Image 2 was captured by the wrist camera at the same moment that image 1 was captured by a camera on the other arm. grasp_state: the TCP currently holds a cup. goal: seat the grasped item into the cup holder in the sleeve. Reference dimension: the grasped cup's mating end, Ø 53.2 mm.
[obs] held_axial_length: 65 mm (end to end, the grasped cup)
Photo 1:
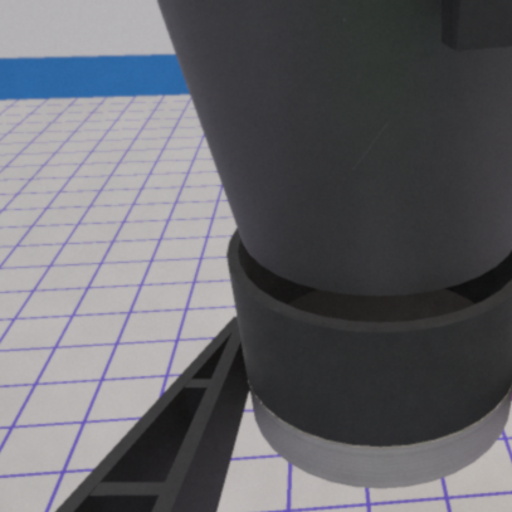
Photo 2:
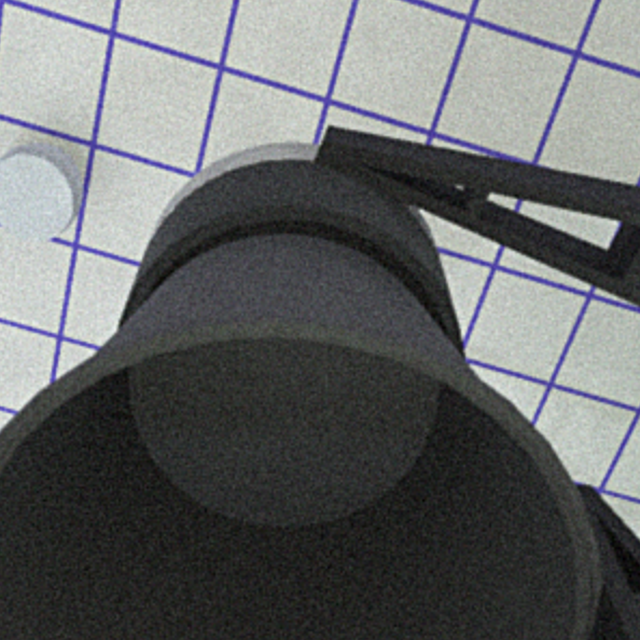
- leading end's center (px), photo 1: (380, 219)
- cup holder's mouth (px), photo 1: (381, 240)
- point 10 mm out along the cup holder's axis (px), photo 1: (381, 192)
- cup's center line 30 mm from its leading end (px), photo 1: (378, 54)
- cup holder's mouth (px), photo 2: (289, 382)
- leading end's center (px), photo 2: (284, 392)
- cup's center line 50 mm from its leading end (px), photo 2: (276, 560)
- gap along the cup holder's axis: 4.0 mm
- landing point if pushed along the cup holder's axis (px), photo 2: (284, 382)
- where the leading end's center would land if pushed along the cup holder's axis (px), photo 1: (380, 238)
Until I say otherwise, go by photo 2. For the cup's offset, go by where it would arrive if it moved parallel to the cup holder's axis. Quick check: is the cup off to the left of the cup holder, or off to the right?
It's off to the left.
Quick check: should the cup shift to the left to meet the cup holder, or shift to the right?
It should shift to the right.
